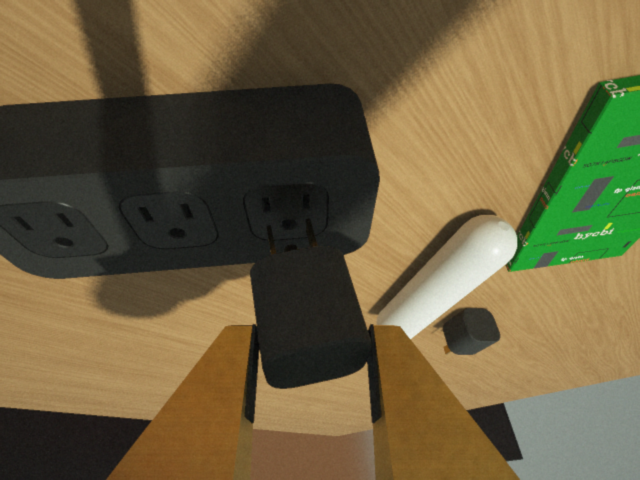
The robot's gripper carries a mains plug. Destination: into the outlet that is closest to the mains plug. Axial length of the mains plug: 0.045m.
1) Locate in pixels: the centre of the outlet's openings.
[287, 214]

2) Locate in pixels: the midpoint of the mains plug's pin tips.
[289, 237]

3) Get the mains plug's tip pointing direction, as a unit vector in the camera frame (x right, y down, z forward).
[-0.21, -0.77, 0.60]

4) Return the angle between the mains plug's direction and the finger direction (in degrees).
13°

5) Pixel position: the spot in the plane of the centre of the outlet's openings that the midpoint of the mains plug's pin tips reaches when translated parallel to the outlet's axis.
[288, 226]

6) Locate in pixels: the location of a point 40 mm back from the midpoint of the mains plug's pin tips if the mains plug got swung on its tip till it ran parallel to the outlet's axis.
[297, 355]

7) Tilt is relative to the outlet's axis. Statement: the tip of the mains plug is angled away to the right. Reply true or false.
false

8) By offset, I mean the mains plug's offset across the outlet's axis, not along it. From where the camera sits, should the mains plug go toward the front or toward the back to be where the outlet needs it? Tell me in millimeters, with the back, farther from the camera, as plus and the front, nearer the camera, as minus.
-6.7 mm

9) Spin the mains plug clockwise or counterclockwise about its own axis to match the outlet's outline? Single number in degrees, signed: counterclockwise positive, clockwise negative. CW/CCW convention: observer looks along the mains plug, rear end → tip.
1

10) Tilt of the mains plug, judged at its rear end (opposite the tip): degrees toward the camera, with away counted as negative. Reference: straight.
3°

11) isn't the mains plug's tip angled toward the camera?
no
